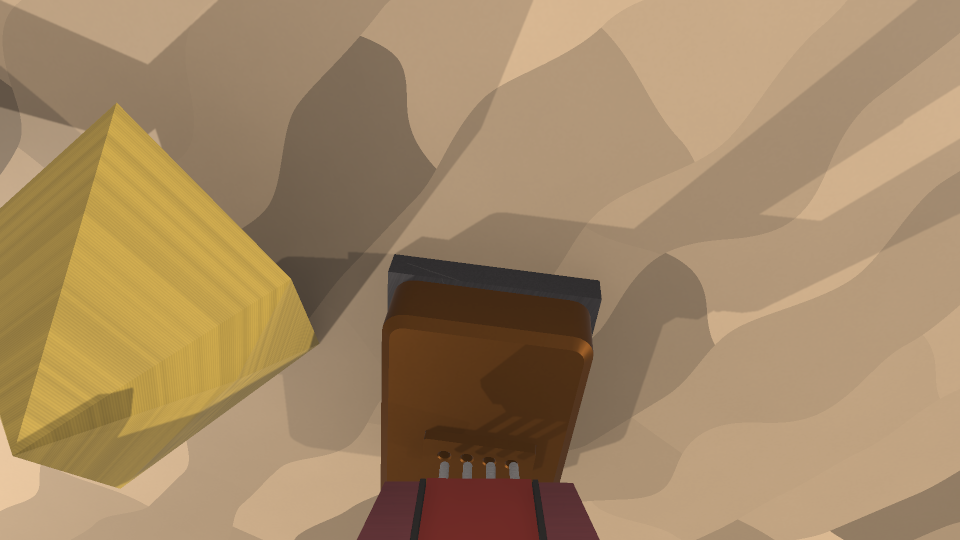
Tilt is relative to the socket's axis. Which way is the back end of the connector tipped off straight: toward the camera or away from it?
The back end is tipped toward the camera.
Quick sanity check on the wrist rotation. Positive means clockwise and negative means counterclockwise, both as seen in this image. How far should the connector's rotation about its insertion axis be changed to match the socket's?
6°
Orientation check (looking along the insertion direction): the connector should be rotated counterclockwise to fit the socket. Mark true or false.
False
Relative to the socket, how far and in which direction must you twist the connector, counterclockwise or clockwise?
Twist it 6° clockwise.
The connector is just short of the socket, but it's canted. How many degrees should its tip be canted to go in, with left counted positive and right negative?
-3°
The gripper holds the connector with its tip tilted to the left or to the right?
The tip is tilted to the left.
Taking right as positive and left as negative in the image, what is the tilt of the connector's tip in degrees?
-3°
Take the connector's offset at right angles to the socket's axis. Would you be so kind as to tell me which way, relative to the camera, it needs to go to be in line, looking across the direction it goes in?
Away from the camera
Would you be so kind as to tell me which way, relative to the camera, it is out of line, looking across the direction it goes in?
Toward the camera
